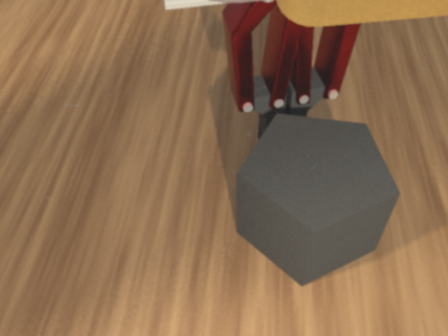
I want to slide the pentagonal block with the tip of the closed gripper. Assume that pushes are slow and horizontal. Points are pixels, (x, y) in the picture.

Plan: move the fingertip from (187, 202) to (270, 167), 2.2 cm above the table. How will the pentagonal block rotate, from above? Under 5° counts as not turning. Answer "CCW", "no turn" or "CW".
CW

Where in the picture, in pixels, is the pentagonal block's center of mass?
(311, 195)
